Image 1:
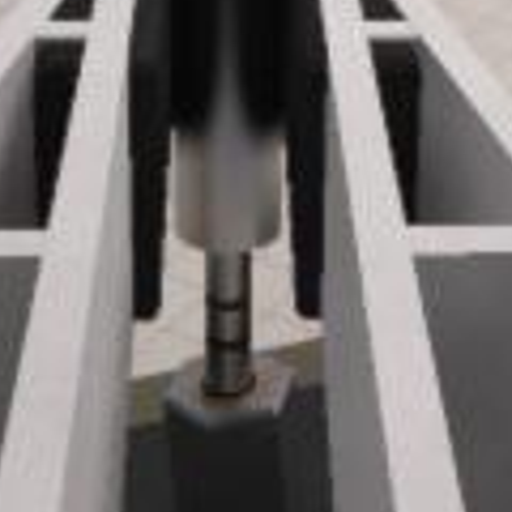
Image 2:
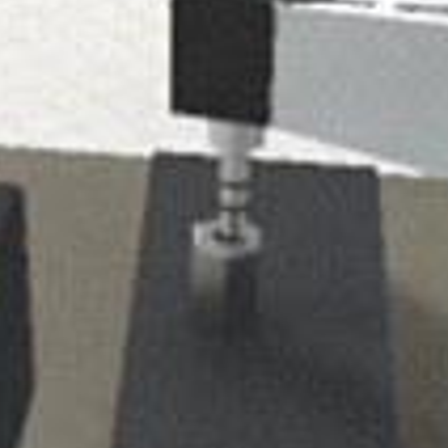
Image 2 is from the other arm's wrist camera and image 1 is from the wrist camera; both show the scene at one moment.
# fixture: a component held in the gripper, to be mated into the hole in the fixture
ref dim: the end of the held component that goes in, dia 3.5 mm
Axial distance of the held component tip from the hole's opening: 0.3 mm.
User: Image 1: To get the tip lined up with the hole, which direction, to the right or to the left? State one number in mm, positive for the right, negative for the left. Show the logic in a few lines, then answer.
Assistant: Tip at (227, 385), hole at (228, 382)
Gap along the axis ≈ 0.3 mm
Pushed straight in, it lands at (228, 388)
Its miss has a component of 1.1 px to the left
Scale that way ≈ 13.14 px/mm
Offset = 1.1 / 13.14 = 0.1 mm
=> 0.1
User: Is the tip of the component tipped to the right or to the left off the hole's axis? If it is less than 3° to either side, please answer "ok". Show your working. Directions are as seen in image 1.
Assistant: Tip at (227, 385)
30 mm back along its center line: (227, 25)
If it were straight, that would be at (191, 36)
The difference has a component of 37.6 px to the right
At about 14.45 px/mm, that's 37.6 / 14.45 = 2.6 mm
Its tail end leans asin(2.6 / 30) = 5° that way, so its tip points to the left
=> left
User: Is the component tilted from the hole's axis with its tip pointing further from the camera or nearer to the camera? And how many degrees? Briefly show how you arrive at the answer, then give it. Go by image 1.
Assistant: If it were straight, the component would be seen about 52° from end-on
It's seen about 55° from end-on
Its tail end leans 55 - 52 = 3° further from the camera, so its tip points nearer to the camera
=> nearer, 3°
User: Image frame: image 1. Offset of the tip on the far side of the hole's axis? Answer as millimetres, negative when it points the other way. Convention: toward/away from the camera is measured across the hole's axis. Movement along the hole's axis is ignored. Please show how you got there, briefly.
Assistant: Image 1: tip at (227, 385), hole at (228, 382)
Image 2: tip at (232, 235), hole at (227, 235)
Let g be the gap along the axis, d the offset away from image 1's camera, and s the offset to the right in image 1
s ≈ -0.1 mm
In image 1 it looks -0.2 mm out along the axis: 0.79 g + 0.61 d = -0.2
In image 2 it looks 0.7 mm across the axis (right is positive): -0.99 d + 0.17 s = 0.7
Solving: g = 0.3 mm, d = -0.7 mm
=> -0.7
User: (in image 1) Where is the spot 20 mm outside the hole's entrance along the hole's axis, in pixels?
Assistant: (205, 158)
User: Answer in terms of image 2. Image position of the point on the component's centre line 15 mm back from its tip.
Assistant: (236, 134)
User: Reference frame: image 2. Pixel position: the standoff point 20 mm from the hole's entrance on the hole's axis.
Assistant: (236, 106)
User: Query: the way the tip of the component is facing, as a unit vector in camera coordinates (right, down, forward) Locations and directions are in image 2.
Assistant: [-0.07, 0.88, 0.47]
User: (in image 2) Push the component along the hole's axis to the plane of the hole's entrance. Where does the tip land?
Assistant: (232, 236)
